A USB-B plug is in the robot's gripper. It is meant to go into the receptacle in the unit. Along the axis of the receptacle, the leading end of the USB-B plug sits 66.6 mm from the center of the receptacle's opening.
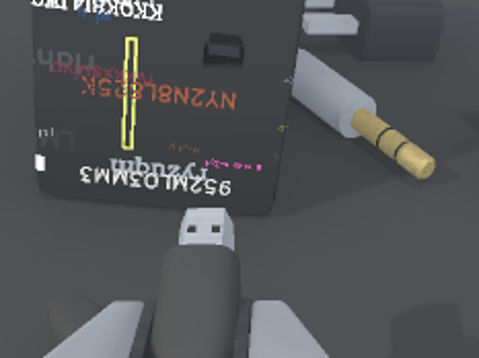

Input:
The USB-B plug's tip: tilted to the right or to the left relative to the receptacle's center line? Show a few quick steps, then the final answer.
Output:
Tip at (207, 227)
20 mm back along its center line: (199, 311)
If it were straight, that would be at (204, 307)
The difference has a component of 5.6 px to the left
At about 7.29 px/mm, that's 5.6 / 7.29 = 0.8 mm
Its tail end leans asin(0.8 / 20) = 2° that way, so its tip points to the right
=> Right
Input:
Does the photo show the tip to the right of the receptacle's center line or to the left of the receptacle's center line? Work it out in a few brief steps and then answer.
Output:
Tip at (207, 227), receptacle at (224, 52)
Gap along the axis ≈ 66.6 mm
Pushed straight in, it lands at (213, 51)
Its miss has a component of 10.8 px to the left
Scale that way ≈ 4.82 px/mm
Offset = 10.8 / 4.82 = 2.2 mm
=> Left
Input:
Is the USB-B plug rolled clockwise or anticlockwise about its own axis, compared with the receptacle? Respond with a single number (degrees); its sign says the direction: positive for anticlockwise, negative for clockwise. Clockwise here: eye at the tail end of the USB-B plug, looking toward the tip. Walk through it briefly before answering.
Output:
Across its tip, its midline runs from (181, 227) to (233, 227)
Matched to the receptacle, that would run from (181, 224) to (233, 230)
So it's rolled about 8° anticlockwise
=> 8
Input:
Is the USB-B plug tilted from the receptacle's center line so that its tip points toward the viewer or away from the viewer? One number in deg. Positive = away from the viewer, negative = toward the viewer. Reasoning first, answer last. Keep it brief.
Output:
Tip at (207, 227)
20 mm back along its center line: (199, 311)
If it were straight, that would be at (204, 307)
The difference has a component of 4.4 px away from the viewer
At about 5.73 px/mm, that's 4.4 / 5.73 = 0.8 mm
Its tail end leans asin(0.8 / 20) = 2° that way, so its tip points toward the viewer
=> -2
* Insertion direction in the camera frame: [-0.04, -0.64, 0.77]
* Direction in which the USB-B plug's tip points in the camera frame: [0.00, -0.66, 0.75]
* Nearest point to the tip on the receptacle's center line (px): (222, 228)
